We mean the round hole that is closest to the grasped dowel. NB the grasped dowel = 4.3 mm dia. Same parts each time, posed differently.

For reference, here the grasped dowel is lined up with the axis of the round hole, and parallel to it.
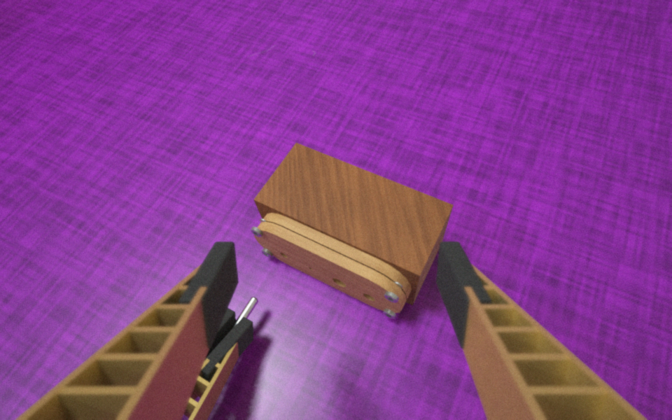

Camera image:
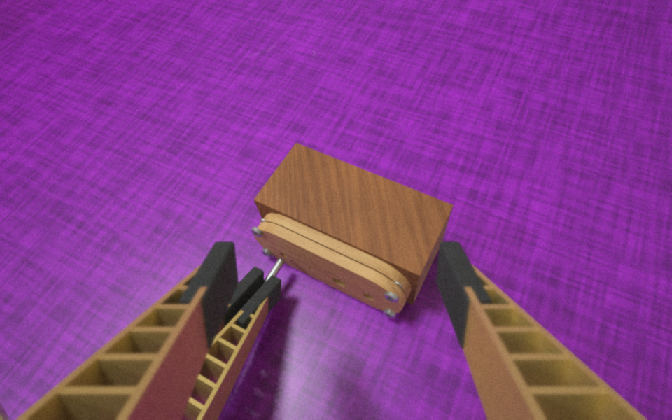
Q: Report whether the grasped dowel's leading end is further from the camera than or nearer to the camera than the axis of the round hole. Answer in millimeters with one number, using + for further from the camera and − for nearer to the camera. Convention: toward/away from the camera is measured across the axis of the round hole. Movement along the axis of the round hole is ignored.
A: -1

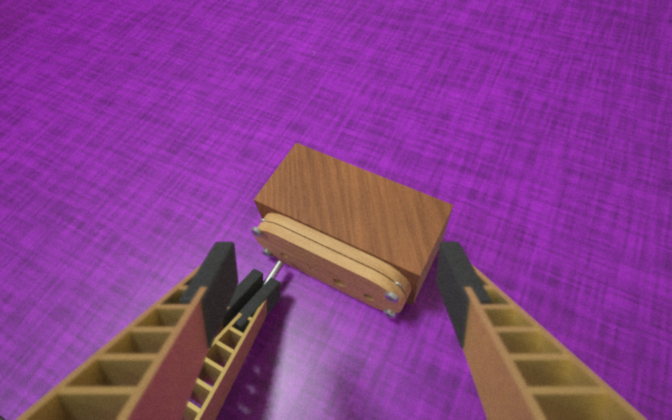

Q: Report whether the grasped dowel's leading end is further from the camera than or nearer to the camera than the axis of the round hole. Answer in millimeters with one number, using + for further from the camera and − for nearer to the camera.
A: 3

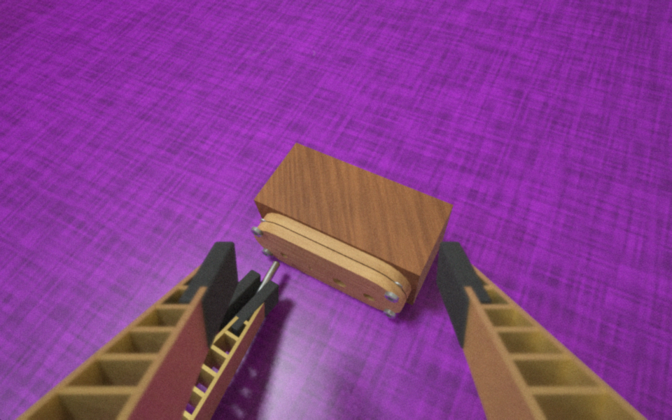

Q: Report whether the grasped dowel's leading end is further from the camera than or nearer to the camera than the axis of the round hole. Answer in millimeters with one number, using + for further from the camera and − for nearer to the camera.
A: 3

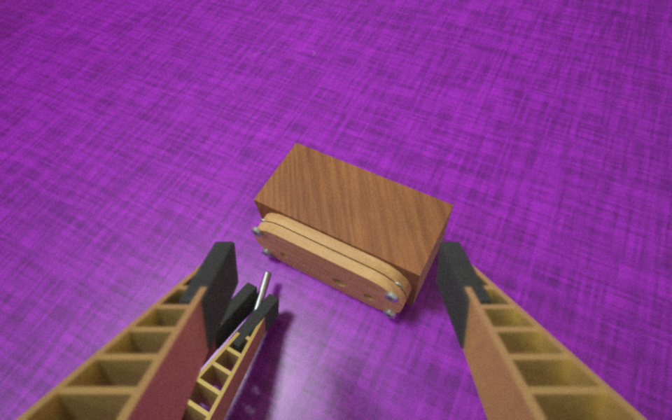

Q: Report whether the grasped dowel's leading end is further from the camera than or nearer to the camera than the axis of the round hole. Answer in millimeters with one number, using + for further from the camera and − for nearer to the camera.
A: 4

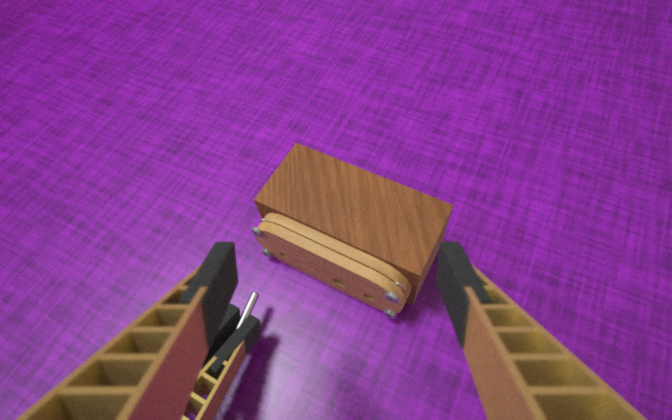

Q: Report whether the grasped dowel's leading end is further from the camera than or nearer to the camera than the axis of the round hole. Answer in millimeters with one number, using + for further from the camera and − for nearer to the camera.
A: -1

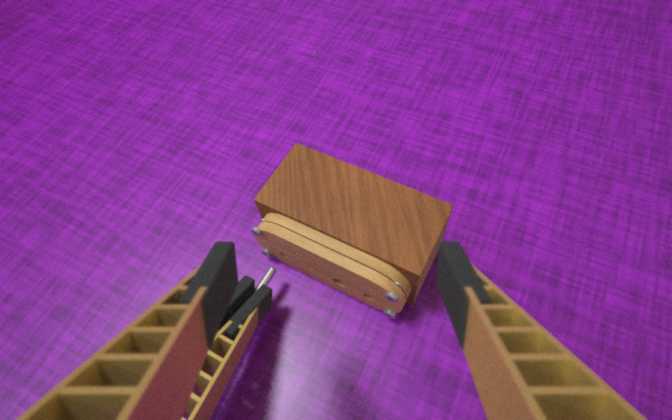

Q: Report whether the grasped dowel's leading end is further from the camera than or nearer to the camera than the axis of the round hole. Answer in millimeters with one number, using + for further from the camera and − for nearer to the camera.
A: -1

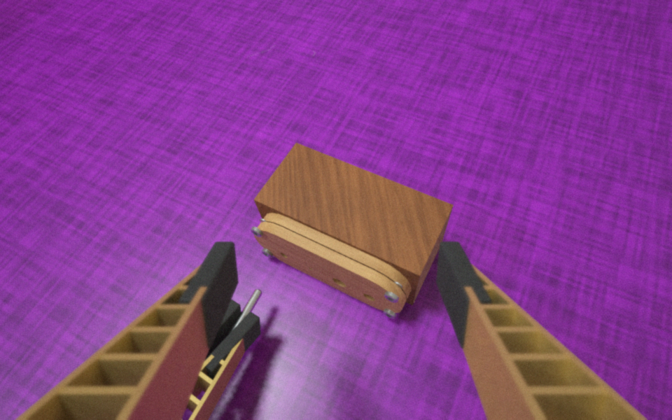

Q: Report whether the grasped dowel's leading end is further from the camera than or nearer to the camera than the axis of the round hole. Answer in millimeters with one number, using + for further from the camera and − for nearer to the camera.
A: -4
